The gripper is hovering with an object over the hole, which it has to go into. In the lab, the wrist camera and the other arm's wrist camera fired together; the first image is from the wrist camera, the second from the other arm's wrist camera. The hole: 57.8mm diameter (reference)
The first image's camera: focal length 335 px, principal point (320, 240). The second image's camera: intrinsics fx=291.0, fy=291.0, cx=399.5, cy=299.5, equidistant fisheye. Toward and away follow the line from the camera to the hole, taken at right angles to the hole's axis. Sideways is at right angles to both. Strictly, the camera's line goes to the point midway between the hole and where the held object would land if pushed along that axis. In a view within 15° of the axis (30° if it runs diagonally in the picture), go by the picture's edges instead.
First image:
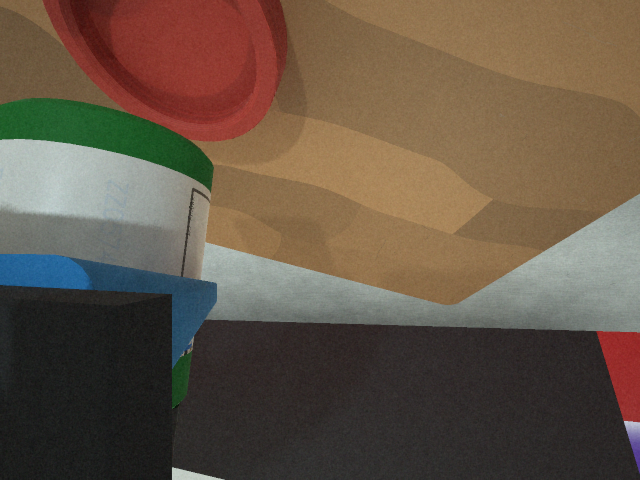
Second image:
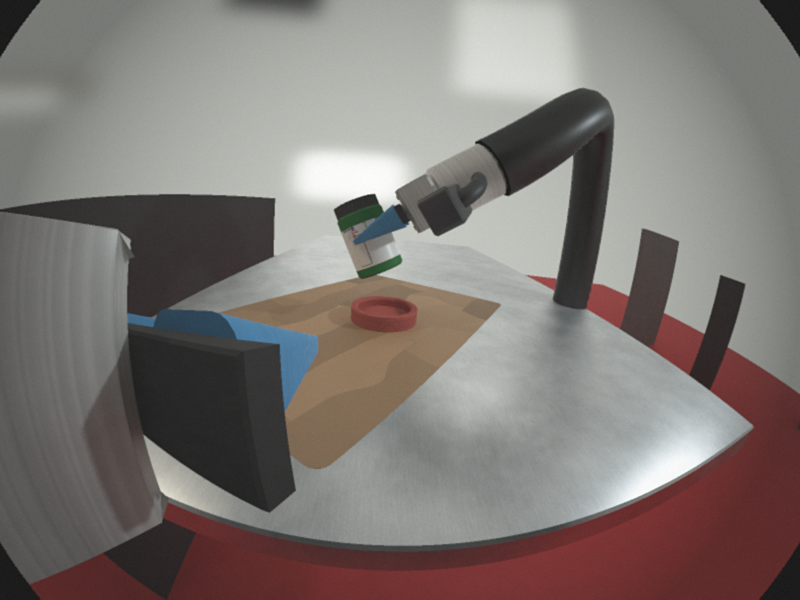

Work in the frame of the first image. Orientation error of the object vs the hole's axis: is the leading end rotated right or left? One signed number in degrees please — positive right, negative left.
-21.8
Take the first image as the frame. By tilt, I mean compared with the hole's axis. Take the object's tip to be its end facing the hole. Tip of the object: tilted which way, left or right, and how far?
21.8° to the left
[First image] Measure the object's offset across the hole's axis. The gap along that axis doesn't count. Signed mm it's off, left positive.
-5.1 mm
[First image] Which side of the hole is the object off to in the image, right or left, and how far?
Right, 5.1 mm
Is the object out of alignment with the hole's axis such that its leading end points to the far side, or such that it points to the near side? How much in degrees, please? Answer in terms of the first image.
Near side, 14.2°
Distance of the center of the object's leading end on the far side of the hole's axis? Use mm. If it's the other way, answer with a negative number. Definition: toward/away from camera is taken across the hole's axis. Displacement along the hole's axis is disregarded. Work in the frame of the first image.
+3.1
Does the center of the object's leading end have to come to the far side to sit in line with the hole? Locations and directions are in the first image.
No
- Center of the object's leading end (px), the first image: (118, 145)
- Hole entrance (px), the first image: (165, 50)
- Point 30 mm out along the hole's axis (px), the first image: (118, 107)
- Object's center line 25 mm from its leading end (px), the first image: (103, 238)
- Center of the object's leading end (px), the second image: (381, 270)
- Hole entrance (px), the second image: (384, 305)
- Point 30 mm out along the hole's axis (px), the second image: (386, 278)
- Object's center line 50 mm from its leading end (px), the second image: (363, 226)
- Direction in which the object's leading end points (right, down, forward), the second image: [0.35, 0.91, 0.22]
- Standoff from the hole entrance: 38.2 mm
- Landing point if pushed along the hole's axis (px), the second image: (379, 305)
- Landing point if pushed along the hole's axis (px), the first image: (175, 69)
